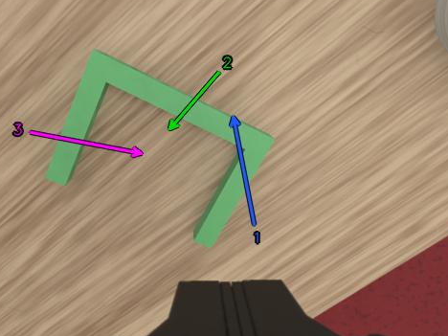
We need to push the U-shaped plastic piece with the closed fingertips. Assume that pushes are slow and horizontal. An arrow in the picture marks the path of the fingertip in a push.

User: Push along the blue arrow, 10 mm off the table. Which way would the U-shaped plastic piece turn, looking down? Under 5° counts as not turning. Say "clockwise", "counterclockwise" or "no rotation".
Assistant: counterclockwise
